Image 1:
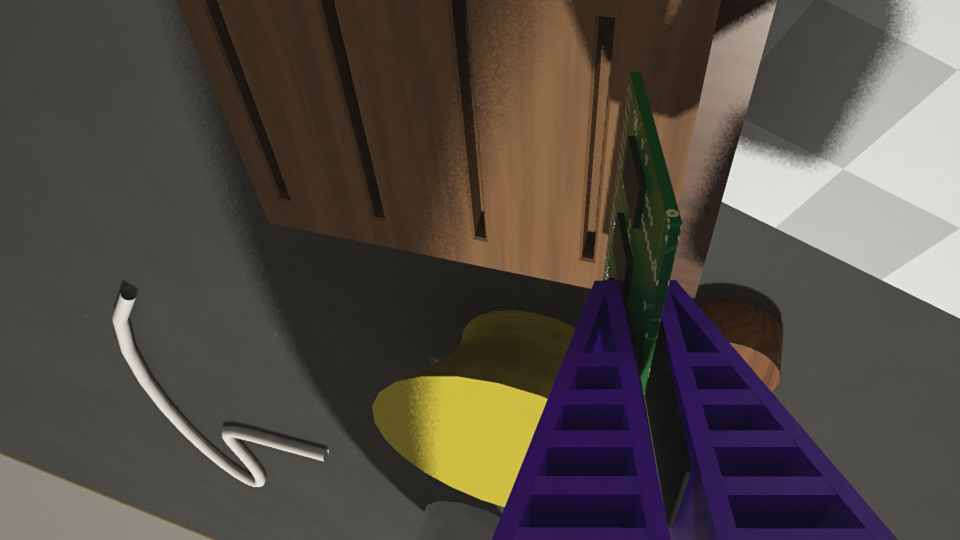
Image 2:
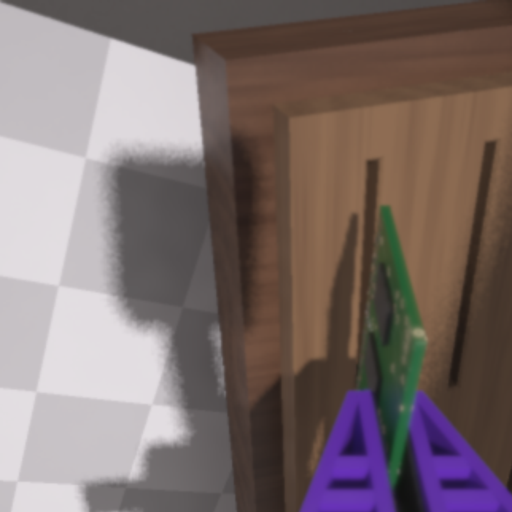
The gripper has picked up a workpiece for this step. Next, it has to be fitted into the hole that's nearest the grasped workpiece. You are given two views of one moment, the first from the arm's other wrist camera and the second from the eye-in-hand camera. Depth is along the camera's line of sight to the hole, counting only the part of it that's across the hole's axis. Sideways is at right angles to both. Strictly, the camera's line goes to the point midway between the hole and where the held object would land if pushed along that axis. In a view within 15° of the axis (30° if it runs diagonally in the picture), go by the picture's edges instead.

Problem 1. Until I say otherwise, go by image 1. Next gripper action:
Tilt the workpiece's back end 16° left and 10° away from the camera, pivoting on its leading end. Shift the workpiece 6.4 mm left. Then slide it straight in.
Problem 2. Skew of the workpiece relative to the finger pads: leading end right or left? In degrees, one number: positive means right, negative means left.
0
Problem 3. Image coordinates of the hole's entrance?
[595, 159]
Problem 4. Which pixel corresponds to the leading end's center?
[614, 222]
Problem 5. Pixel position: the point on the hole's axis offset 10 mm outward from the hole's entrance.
[583, 197]
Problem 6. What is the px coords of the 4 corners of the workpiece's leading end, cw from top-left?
[628, 76], [639, 76], [603, 330], [595, 330]
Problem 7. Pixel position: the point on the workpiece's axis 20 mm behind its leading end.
[629, 307]
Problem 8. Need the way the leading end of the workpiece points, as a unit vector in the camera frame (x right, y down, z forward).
[0.01, -0.70, 0.72]
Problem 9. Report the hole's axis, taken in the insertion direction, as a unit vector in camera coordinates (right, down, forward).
[0.30, -0.76, 0.58]
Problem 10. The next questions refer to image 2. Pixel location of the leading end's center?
[366, 340]
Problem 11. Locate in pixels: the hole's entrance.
[366, 300]
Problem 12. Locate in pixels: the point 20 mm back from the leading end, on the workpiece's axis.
[379, 417]
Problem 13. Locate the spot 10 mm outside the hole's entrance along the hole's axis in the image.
[386, 324]
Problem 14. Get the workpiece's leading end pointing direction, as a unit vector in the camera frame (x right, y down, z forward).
[0.01, -0.70, 0.72]
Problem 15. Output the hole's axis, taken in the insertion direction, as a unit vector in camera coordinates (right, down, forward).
[-0.27, -0.56, 0.78]
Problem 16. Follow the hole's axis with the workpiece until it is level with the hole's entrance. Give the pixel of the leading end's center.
[337, 304]
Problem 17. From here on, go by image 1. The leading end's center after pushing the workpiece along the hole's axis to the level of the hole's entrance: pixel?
[629, 166]
